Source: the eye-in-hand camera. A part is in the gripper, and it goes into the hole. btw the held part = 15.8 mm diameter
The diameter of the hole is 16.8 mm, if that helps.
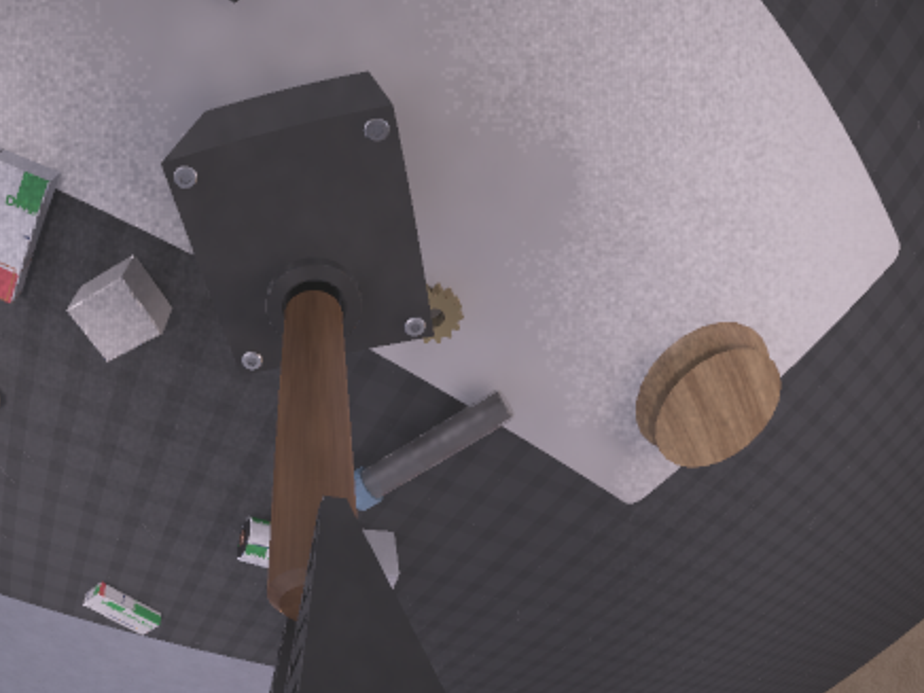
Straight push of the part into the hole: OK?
Yes. It's lined up and straight, so push it straight in.
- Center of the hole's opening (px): (314, 307)
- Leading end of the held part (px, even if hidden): (313, 311)
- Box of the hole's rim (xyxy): [285, 281, 343, 332]
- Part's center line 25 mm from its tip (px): (313, 361)
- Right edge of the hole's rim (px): (343, 307)
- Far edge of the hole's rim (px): (314, 332)
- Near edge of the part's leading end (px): (313, 293)
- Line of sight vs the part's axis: 29°
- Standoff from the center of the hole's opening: 2.8 mm
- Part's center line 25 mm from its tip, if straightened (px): (313, 361)
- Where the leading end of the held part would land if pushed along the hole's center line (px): (313, 307)
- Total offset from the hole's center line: 0.3 mm
